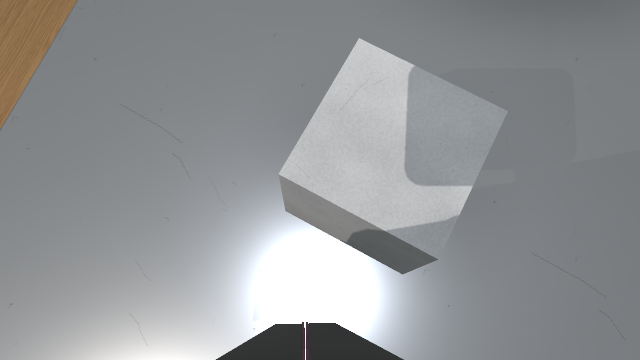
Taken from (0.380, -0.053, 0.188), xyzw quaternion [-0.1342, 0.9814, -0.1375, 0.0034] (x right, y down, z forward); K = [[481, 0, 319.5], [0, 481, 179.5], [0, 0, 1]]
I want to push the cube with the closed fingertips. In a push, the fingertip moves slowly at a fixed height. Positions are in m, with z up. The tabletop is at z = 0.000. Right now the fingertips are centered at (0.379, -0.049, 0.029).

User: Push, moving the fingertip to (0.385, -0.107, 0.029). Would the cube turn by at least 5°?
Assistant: Yes
